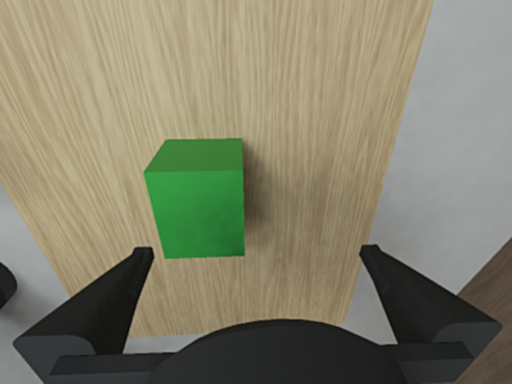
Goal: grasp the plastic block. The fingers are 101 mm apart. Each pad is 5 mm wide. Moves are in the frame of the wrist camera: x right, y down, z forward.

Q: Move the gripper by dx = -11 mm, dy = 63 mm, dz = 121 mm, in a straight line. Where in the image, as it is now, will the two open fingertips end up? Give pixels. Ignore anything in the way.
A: [192, 289] and [298, 286]

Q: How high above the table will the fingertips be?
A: 43 mm

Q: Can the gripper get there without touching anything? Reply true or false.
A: true

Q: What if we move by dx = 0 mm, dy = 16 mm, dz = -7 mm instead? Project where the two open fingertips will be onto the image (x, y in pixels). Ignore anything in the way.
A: [147, 292] and [365, 287]
